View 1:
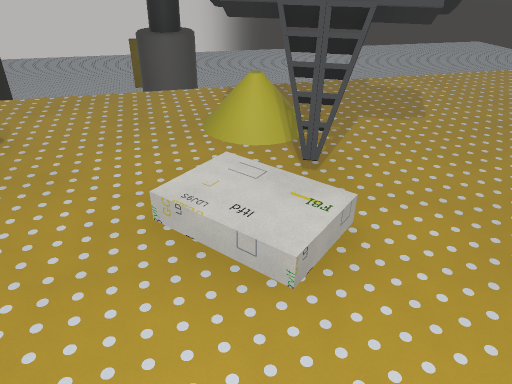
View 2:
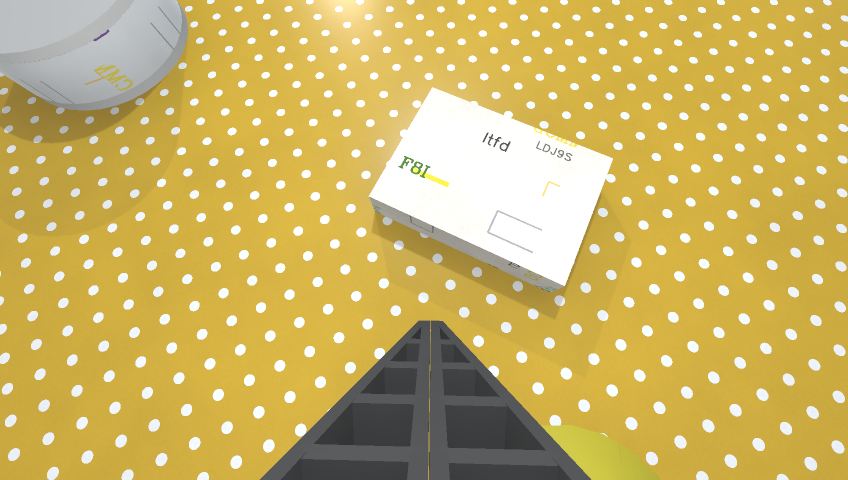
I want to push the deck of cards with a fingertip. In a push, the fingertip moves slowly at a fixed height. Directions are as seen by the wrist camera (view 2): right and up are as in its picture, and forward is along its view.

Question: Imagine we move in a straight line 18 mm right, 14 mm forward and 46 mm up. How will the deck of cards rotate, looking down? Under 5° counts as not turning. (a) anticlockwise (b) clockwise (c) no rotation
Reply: c

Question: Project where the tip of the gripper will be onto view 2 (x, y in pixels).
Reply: [474, 211]

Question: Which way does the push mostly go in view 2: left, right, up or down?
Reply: up

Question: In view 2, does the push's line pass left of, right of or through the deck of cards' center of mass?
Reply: Through it

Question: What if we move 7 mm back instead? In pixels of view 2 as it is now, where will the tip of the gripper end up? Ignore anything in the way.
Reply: [430, 335]
